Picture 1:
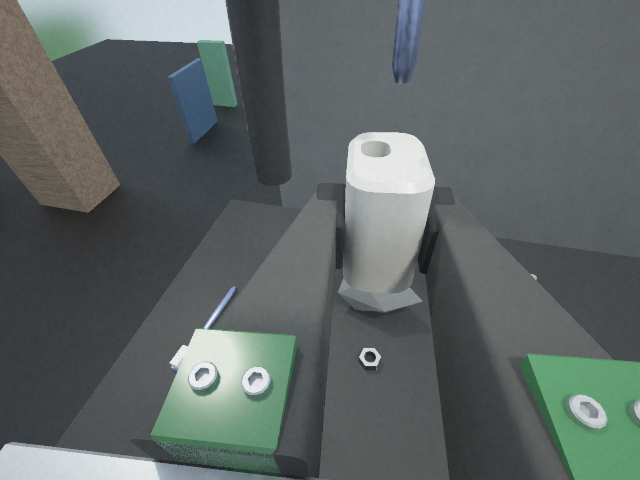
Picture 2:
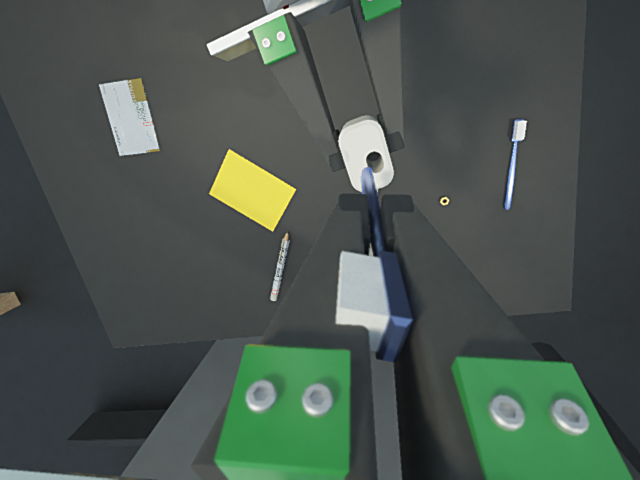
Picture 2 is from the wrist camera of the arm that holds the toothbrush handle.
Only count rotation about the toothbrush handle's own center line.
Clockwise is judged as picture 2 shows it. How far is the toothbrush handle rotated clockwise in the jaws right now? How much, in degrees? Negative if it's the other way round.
9
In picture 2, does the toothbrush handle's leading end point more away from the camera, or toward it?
away
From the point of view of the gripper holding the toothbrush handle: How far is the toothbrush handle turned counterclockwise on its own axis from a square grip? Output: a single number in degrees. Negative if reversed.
-9
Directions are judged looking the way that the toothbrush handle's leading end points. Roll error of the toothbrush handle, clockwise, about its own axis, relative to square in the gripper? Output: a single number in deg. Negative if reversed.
9
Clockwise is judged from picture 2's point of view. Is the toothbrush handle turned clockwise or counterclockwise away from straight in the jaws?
clockwise
